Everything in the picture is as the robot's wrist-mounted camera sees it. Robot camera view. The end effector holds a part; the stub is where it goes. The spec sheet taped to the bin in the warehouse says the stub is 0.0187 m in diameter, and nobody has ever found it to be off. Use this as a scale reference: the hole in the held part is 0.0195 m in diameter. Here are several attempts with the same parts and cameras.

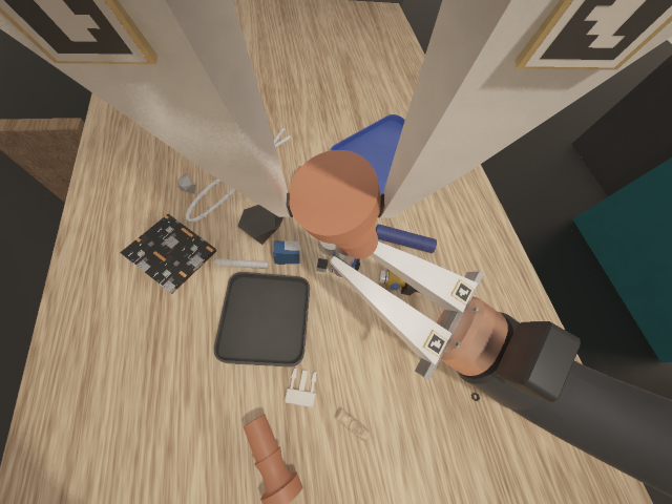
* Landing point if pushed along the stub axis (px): [358, 246]
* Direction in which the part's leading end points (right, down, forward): [0.23, 0.24, 0.94]

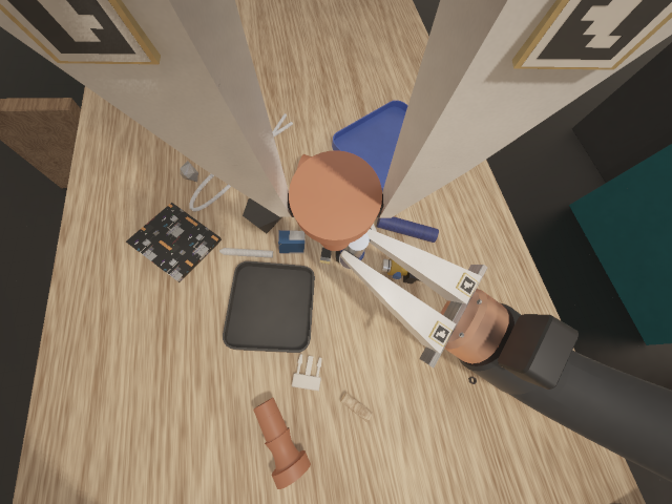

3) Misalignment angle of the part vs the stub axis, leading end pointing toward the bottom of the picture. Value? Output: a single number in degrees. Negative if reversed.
-2
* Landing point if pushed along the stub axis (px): [334, 238]
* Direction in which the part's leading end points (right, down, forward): [0.00, 0.15, 0.99]

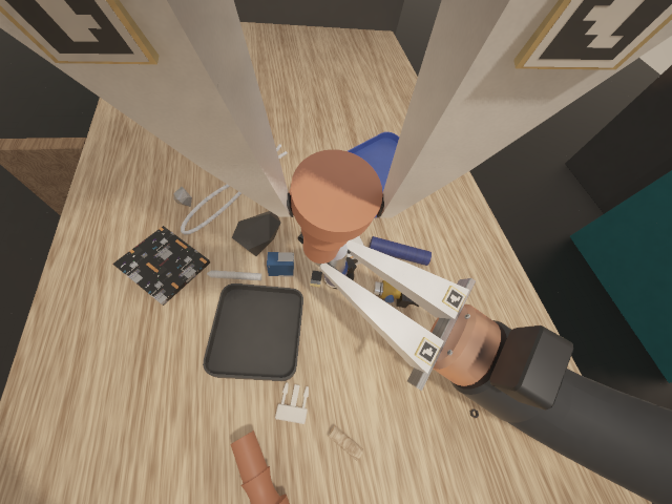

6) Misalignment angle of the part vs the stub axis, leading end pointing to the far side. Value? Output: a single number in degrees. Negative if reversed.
1
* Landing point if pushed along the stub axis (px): [321, 251]
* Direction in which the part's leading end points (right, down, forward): [-0.14, 0.30, 0.94]

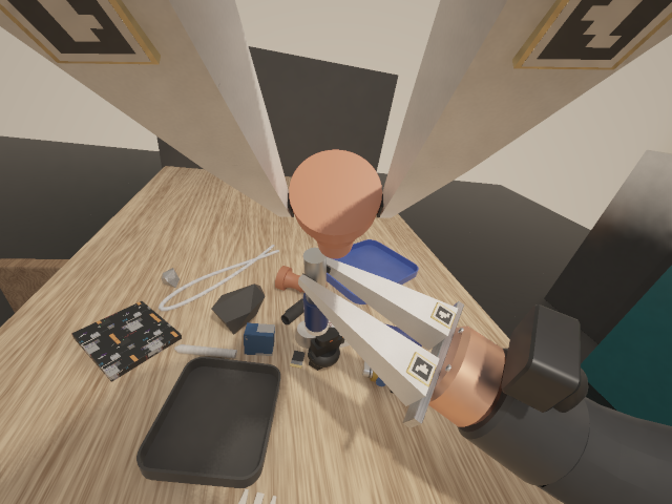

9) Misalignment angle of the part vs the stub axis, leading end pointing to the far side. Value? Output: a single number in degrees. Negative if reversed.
33
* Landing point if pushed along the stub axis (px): [334, 255]
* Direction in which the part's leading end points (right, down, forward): [-0.01, 0.24, 0.97]

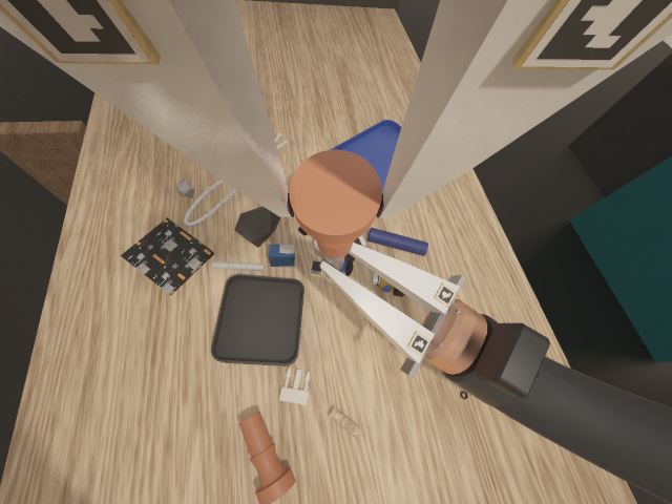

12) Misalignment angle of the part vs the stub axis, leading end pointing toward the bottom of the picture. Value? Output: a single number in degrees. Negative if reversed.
0
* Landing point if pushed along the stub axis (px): [334, 250]
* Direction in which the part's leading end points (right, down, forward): [-0.01, 0.24, 0.97]

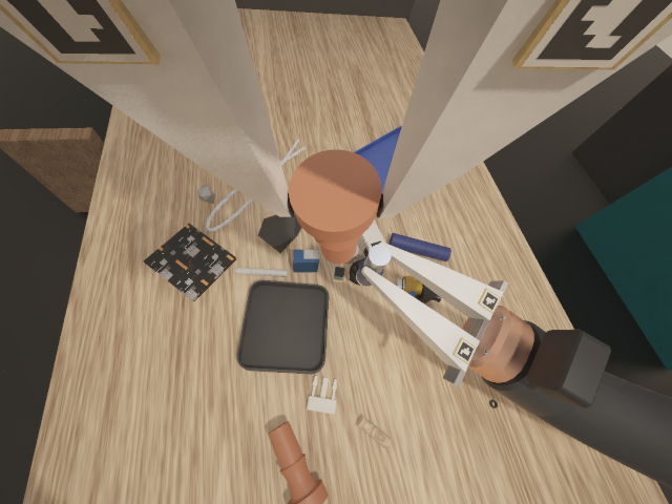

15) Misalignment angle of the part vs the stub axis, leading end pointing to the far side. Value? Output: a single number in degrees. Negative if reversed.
-2
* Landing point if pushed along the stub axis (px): [338, 254]
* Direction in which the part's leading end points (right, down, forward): [0.03, 0.30, 0.95]

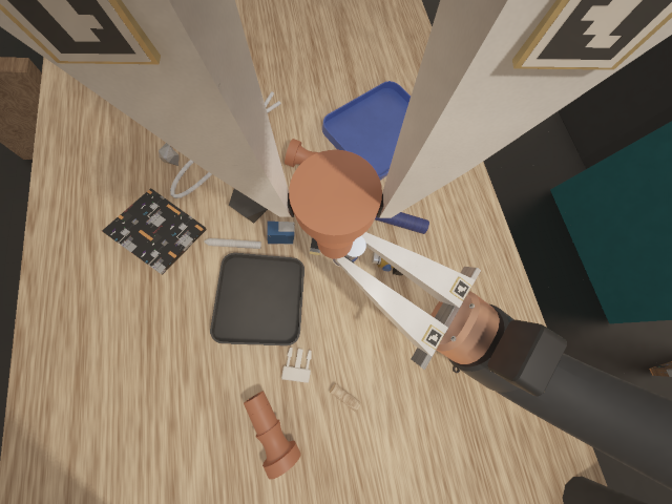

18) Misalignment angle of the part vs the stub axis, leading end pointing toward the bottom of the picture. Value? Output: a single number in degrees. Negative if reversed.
8
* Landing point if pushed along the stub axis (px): [334, 243]
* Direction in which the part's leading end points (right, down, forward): [-0.01, 0.24, 0.97]

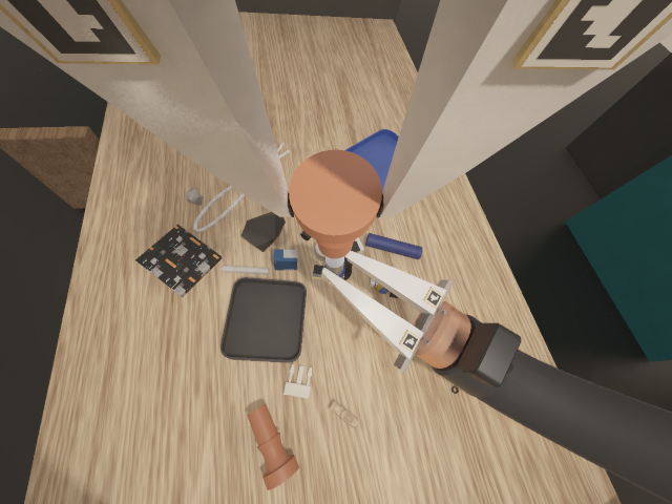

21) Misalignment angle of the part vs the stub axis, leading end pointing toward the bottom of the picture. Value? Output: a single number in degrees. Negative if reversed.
0
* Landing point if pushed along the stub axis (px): [334, 258]
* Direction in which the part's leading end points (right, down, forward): [-0.01, 0.24, 0.97]
